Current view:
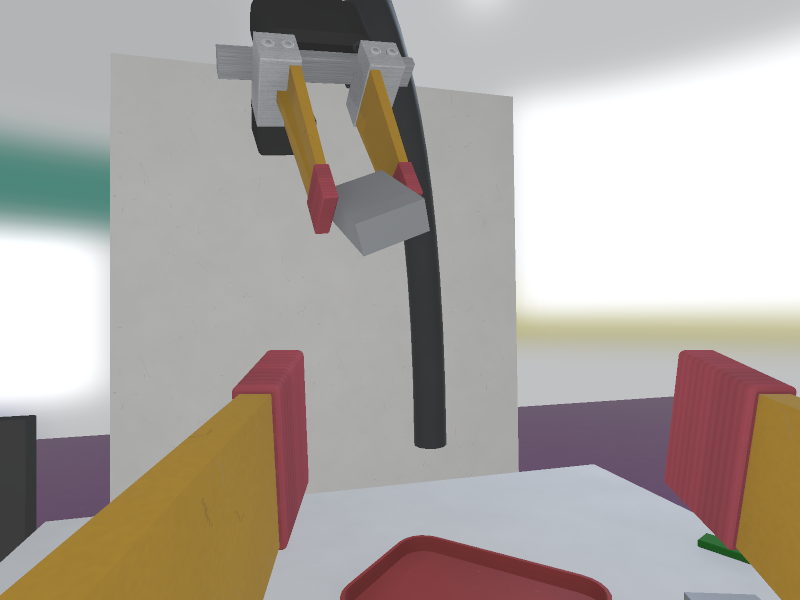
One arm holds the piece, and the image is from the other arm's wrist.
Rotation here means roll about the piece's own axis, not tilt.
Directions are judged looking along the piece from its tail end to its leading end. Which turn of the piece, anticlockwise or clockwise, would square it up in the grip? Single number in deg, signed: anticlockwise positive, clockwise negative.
16

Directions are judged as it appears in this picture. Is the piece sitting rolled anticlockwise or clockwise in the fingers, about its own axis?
anticlockwise

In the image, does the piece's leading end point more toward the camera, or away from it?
toward
